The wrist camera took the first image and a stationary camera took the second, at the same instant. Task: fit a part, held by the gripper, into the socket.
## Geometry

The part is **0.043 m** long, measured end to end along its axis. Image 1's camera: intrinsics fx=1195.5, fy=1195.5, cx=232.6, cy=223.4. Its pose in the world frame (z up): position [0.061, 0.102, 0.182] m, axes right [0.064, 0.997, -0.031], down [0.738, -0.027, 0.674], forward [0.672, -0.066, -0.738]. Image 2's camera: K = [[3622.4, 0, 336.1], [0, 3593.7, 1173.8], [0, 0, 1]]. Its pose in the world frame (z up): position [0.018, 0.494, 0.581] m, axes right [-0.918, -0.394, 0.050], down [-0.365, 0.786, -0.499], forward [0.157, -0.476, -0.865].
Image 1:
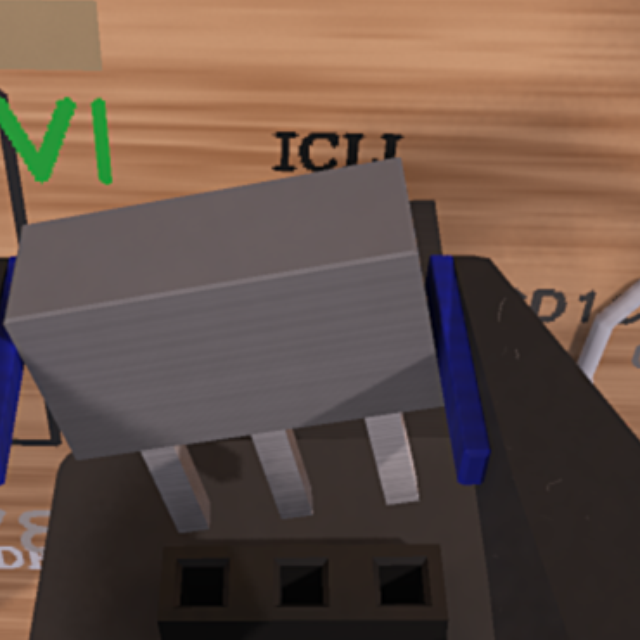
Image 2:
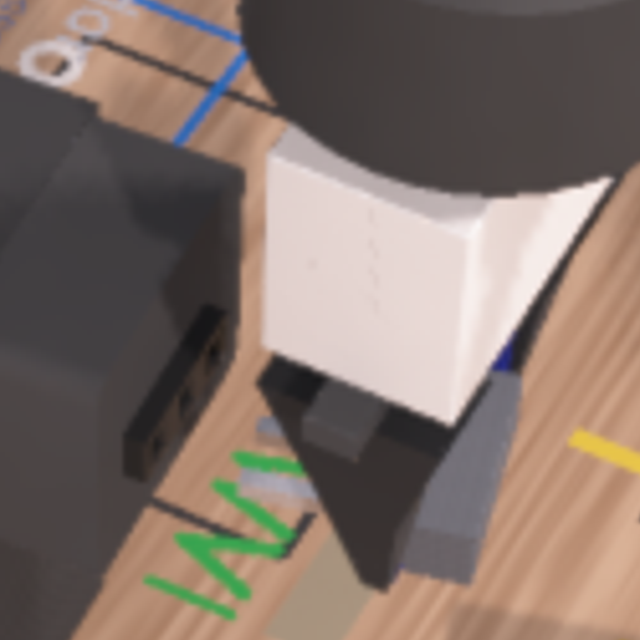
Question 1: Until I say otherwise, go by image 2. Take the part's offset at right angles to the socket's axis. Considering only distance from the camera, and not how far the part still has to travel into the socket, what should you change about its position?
Move it closer to the camera
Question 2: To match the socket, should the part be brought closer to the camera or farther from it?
Closer
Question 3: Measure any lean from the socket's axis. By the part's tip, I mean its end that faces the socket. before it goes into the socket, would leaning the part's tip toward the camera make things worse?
yes
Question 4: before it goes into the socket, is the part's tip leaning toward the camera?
yes
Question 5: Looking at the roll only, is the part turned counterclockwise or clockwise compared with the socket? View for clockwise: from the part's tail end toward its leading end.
Counterclockwise
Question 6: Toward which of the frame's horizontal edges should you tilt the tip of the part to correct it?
Toward the top edge
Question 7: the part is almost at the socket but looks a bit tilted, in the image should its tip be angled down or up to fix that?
its tip should be angled up.
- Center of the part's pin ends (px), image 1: (296, 503)
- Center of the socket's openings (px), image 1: (301, 581)
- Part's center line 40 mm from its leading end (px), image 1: (212, 257)
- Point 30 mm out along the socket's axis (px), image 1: (293, 425)
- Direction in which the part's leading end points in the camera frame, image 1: [0.23, 0.72, 0.66]
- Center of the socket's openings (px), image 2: (187, 396)
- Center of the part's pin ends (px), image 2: (257, 429)
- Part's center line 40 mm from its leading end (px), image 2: (482, 477)
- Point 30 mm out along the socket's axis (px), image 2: (346, 454)
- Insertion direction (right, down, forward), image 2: [-0.92, -0.37, 0.16]
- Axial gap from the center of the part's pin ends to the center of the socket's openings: 13 mm
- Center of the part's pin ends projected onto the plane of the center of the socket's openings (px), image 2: (187, 404)
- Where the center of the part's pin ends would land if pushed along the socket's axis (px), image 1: (299, 566)
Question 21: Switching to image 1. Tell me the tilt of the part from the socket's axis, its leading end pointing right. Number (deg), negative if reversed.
10
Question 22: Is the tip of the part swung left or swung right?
It's swung right.
